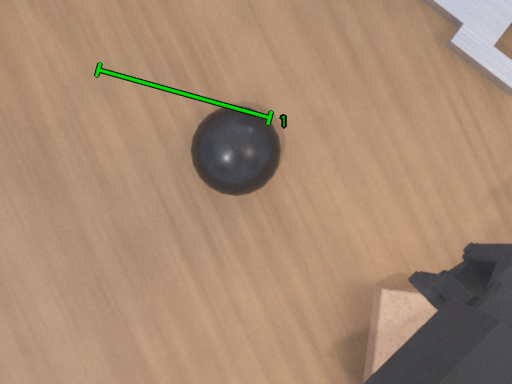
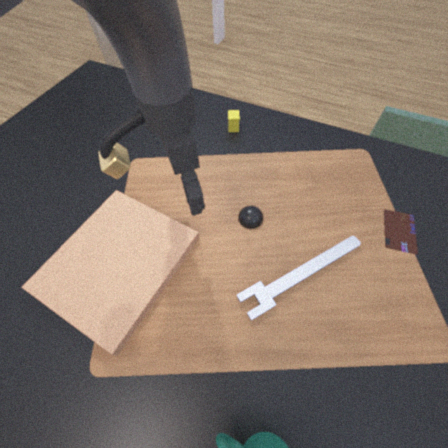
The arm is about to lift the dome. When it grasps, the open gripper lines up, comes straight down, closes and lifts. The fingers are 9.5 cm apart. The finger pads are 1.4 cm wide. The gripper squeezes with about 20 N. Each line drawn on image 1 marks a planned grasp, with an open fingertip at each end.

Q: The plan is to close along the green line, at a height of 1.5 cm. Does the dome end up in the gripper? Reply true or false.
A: false
